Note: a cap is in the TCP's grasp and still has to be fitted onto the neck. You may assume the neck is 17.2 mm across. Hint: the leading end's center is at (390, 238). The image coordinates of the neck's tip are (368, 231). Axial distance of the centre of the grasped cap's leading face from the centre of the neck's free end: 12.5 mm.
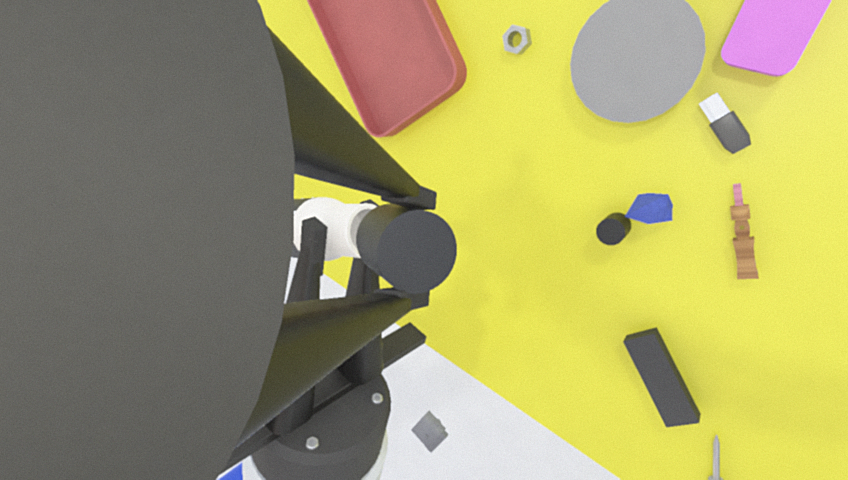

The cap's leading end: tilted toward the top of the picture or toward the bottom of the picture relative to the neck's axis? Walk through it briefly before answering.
Leading end at (390, 238)
20 mm back along its center line: (413, 249)
If it were straight, that would be at (440, 241)
The difference has a component of 9.2 px toward the bottom of the picture
At about 3.9 px/mm, that's 9.2 / 3.9 = 2.4 mm
Its rear end leans asin(2.4 / 20) = 7° that way, so its leading end points toward the top of the picture
Answer: Up
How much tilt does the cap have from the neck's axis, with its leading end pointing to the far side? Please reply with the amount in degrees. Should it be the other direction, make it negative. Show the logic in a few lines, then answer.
If it were straight, the cap would be seen about 41° from end-on
It's seen about 18° from end-on
Its rear end leans 41 - 18 = 23° to the near side, so its leading end points to the far side
Answer: +23
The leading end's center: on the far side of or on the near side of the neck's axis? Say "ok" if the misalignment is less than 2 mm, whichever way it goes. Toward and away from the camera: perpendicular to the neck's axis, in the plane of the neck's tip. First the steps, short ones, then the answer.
Leading end at (390, 238), neck at (368, 231)
Gap along the axis ≈ 12.5 mm
Pushed straight on, it lands at (364, 237)
Its miss has a component of 3.9 px to the near side
Scale that way ≈ 2.56 px/mm
Offset = 3.9 / 2.56 = 1.5 mm
Answer: ok
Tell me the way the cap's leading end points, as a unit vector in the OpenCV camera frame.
[-0.35, -0.14, 0.93]
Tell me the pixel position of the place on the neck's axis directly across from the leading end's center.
(395, 232)
